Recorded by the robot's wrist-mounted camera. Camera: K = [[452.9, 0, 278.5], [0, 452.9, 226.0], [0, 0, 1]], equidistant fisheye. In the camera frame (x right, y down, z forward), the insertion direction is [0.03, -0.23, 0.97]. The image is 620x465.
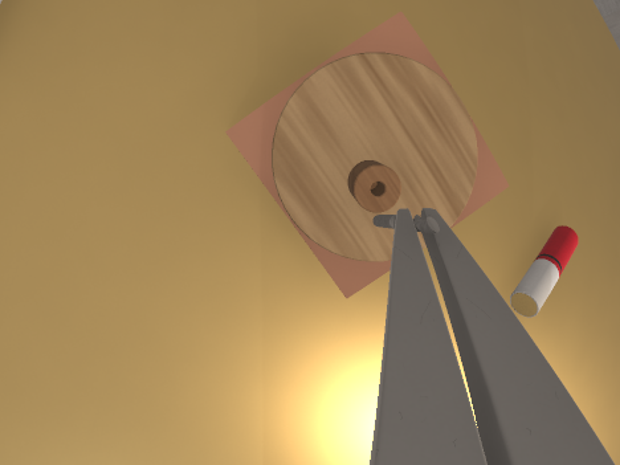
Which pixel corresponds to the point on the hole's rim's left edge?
(370, 188)
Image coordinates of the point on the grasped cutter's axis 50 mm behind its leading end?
(420, 223)
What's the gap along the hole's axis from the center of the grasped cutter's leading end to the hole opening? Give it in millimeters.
Unclear from nearly end-on: probably 0 to 13 mm. A look from the side would help.
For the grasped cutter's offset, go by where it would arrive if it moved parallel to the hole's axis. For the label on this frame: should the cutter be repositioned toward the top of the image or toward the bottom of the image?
Top
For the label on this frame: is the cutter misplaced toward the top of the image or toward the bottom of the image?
Bottom
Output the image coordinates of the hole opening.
(377, 189)
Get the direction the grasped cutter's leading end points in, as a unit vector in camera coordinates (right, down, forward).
[0.03, -0.02, 1.00]
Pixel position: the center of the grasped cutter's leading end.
(378, 220)
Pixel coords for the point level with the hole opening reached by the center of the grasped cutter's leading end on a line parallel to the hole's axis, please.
(378, 220)
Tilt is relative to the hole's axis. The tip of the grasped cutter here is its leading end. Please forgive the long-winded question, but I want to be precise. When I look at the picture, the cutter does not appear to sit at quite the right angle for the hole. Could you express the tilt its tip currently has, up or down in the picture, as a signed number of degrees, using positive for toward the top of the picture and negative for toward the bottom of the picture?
-12°
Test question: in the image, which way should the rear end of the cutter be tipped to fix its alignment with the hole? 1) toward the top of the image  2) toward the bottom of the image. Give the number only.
2
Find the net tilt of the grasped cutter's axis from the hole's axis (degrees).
12 degrees
